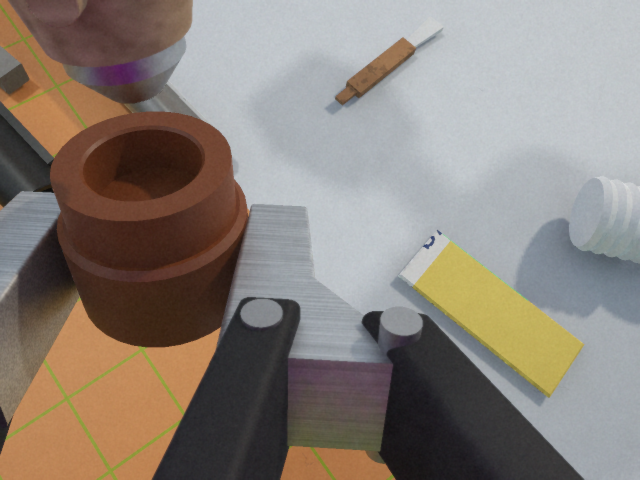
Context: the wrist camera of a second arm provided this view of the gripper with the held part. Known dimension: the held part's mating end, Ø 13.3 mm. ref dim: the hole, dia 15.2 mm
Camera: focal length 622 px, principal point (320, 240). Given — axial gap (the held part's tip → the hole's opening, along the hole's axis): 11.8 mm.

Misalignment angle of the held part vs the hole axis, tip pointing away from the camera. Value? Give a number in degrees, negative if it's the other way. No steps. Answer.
-2
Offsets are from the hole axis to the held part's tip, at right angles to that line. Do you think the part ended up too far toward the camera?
Yes
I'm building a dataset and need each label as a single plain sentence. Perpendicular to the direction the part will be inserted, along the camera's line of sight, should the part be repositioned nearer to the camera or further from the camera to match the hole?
It should be repositioned further from the camera.
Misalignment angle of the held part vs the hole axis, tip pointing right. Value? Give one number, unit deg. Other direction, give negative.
5
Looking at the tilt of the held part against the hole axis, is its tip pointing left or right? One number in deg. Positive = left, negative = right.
-5
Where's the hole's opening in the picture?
(142, 160)
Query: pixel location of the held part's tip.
(136, 88)
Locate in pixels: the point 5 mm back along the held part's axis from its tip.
(123, 47)
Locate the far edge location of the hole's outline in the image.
(136, 128)
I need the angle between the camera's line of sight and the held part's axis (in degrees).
62 deg
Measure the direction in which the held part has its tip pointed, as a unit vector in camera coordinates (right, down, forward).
[0.07, 0.71, 0.70]
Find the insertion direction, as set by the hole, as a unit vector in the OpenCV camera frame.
[-0.03, 0.71, 0.71]
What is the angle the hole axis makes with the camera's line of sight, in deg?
53 deg
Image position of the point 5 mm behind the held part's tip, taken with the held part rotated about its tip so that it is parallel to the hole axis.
(128, 47)
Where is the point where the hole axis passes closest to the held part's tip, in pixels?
(125, 80)
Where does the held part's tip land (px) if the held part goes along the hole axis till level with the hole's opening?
(153, 169)
